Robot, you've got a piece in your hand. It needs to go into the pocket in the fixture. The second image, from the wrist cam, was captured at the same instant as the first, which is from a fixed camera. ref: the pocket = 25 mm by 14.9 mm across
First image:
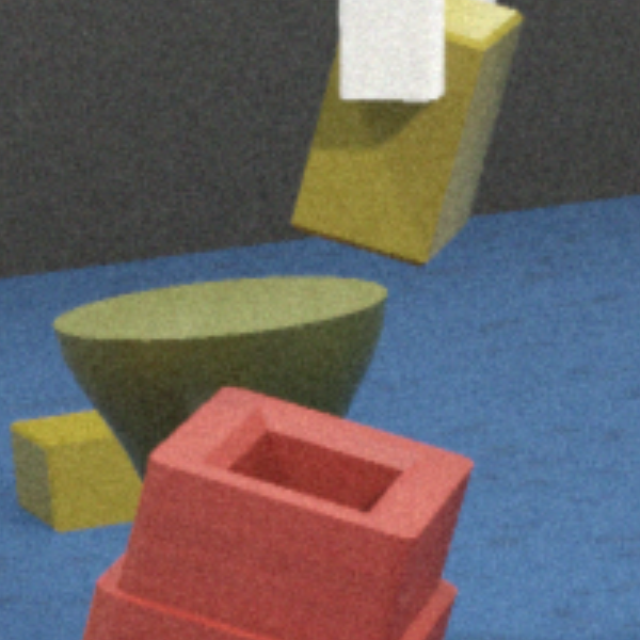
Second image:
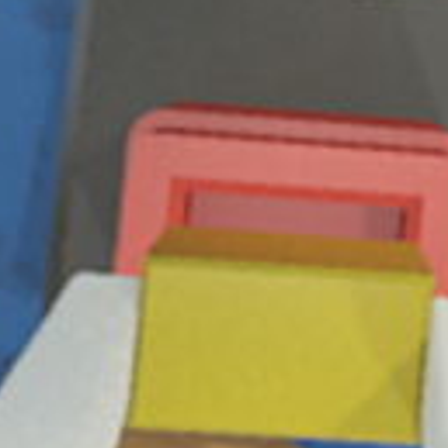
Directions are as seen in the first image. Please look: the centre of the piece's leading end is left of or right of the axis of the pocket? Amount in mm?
0 mm
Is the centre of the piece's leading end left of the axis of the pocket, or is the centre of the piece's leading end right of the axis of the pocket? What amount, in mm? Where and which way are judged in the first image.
0 mm
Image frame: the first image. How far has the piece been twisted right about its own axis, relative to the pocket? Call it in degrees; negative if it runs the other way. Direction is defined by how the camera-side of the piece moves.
0.0
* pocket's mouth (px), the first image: [316, 459]
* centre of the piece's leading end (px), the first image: [379, 229]
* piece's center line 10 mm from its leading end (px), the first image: [405, 131]
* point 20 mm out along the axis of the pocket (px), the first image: [367, 269]
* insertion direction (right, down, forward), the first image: [-0.24, 0.90, 0.37]
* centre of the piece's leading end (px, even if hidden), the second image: [286, 304]
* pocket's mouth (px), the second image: [290, 268]
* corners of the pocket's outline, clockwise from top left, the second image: [184, 192], [408, 209], [395, 343], [170, 328]
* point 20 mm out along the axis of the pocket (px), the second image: [287, 298]
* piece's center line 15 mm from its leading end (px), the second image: [283, 334]
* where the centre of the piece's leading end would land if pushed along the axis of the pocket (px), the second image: [290, 267]
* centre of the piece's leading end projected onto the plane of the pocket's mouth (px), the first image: [317, 459]
